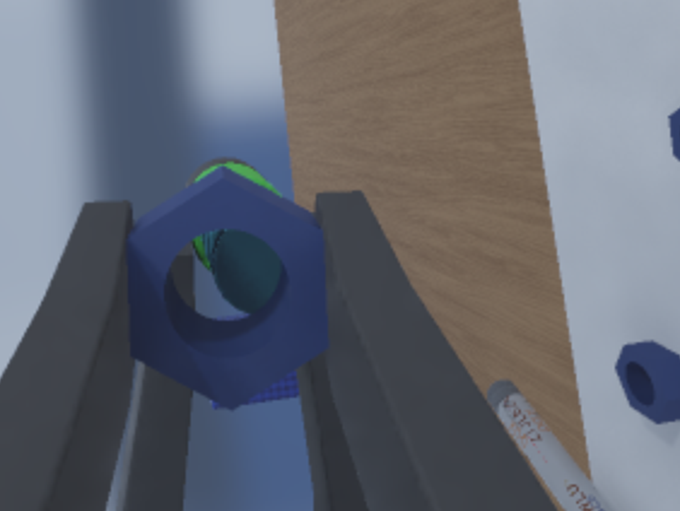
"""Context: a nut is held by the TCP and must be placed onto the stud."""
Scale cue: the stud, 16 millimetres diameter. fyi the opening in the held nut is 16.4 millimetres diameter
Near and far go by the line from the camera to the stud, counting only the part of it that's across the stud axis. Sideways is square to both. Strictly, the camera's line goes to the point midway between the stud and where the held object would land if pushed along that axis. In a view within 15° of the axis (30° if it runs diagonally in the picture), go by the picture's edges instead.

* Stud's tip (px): (263, 265)
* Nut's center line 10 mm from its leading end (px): (226, 284)
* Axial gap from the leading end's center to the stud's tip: 2 mm
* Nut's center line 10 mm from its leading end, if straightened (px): (234, 284)
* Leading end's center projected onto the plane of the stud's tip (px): (224, 261)
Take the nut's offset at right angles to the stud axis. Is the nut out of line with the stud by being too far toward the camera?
Yes
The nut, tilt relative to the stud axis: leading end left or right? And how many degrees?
Right, 5°
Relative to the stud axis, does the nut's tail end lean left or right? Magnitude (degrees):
Left, 5°
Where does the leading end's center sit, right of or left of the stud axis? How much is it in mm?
Left, 5 mm
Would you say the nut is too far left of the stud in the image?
Yes
